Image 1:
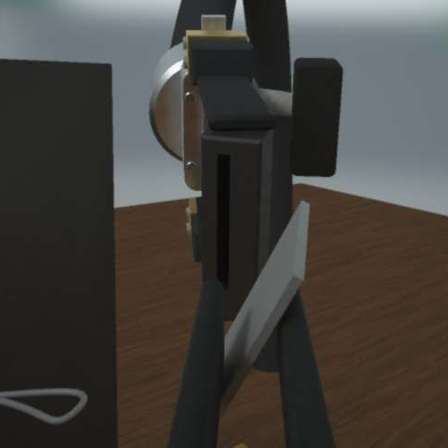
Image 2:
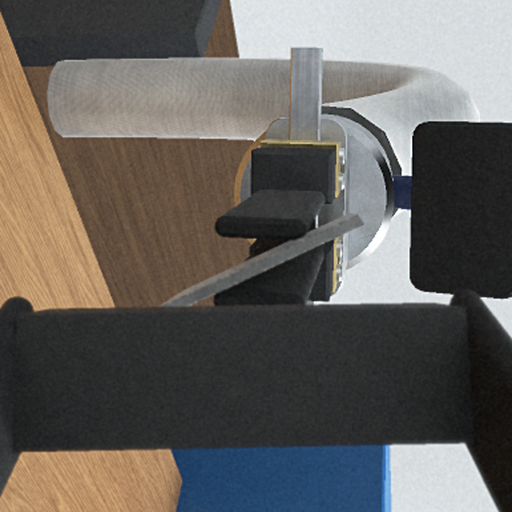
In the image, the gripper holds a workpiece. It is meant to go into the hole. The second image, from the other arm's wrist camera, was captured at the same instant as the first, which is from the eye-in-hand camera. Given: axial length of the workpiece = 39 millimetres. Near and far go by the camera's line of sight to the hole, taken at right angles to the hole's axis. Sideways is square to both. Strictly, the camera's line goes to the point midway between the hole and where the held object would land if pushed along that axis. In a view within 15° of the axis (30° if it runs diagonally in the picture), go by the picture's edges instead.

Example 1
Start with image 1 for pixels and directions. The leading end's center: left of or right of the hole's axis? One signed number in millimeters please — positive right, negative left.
15.8

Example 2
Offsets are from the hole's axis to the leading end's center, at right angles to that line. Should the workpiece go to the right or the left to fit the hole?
It should go to the left.

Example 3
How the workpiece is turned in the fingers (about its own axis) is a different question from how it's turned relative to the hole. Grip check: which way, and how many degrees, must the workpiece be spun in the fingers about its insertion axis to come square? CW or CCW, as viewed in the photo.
CCW 26°

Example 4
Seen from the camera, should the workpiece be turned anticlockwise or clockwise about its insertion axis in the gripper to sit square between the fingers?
Anticlockwise

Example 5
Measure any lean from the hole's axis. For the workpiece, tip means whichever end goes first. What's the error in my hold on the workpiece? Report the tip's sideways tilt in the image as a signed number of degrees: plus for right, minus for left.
-2°

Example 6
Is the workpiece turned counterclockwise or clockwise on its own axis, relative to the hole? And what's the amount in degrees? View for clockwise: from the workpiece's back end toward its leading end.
clockwise, 24 degrees

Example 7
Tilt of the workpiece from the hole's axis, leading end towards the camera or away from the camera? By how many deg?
away, 6 degrees
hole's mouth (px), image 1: (223, 226)
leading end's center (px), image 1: (265, 272)
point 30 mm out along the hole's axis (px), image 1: (192, 280)
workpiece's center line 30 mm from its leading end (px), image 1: (250, 341)
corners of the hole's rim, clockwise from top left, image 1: (217, 153), (230, 155), (228, 291), (216, 289)
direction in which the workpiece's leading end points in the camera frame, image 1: [0.13, -0.28, 0.95]
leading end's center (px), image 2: (258, 267)
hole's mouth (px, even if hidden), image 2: (264, 374)
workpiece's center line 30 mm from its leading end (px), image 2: (266, 257)
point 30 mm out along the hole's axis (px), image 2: (260, 355)
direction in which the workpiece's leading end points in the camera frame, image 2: [-0.06, -0.10, -0.99]
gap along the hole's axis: 21.9 mm
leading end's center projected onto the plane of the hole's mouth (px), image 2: (261, 266)
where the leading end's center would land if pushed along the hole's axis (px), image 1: (279, 233)

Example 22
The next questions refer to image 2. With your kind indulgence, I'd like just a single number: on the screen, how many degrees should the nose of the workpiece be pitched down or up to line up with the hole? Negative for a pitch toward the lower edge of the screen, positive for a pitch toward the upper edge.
+4°

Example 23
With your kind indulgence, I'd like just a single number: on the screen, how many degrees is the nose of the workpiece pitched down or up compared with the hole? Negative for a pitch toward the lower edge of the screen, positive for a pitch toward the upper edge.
-4°
